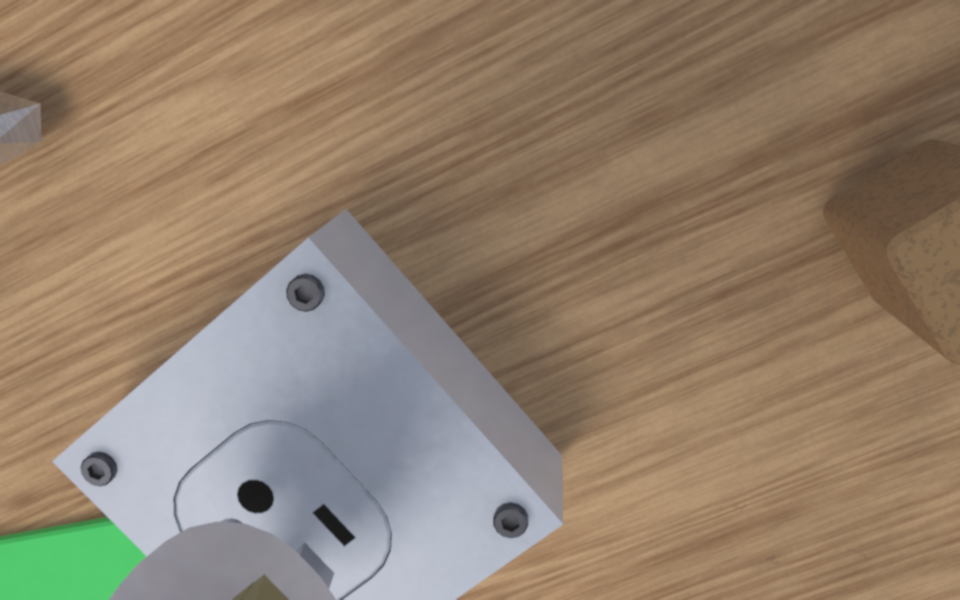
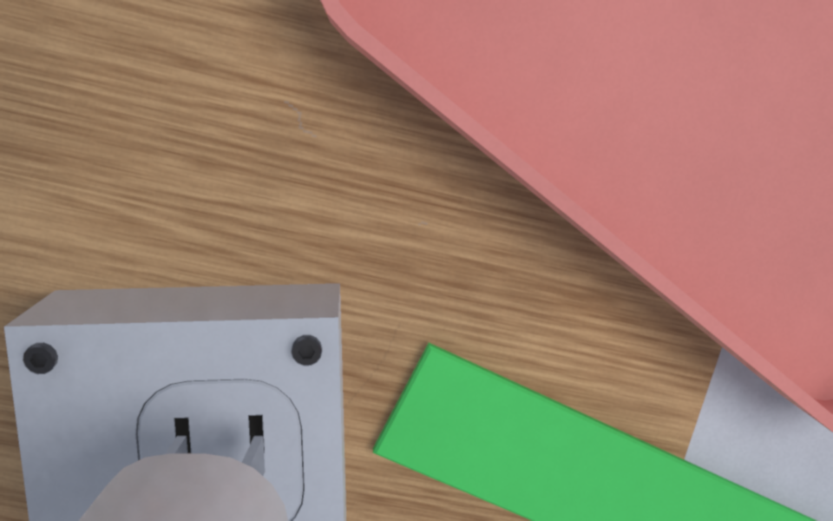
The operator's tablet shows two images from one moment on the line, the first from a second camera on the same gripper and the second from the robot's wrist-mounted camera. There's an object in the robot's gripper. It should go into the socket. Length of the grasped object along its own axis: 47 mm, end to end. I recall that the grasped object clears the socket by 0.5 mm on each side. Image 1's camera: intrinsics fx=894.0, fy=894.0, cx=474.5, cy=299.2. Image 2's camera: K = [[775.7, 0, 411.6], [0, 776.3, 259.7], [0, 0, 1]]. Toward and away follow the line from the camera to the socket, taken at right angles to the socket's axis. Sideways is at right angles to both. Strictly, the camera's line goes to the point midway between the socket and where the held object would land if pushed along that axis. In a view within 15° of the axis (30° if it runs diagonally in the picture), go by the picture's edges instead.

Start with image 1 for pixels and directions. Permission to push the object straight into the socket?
No. Tilt the object's rear end 2 degrees left and 5 degrees to the far side, pivoting on its tip. Move the object 1.7 mm to the near side. Then slide it straight in.
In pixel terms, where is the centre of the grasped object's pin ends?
(260, 560)
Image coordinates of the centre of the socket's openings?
(281, 524)
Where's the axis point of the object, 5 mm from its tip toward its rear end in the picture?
(251, 578)
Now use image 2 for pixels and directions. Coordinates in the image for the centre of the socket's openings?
(221, 462)
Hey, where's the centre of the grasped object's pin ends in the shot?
(223, 481)
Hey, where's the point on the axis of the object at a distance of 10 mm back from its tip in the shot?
(207, 513)
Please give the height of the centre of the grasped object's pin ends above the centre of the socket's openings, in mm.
7.8
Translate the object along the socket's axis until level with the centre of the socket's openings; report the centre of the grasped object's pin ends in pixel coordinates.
(230, 459)
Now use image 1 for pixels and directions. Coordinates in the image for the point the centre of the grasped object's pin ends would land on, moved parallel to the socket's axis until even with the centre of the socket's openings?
(276, 532)
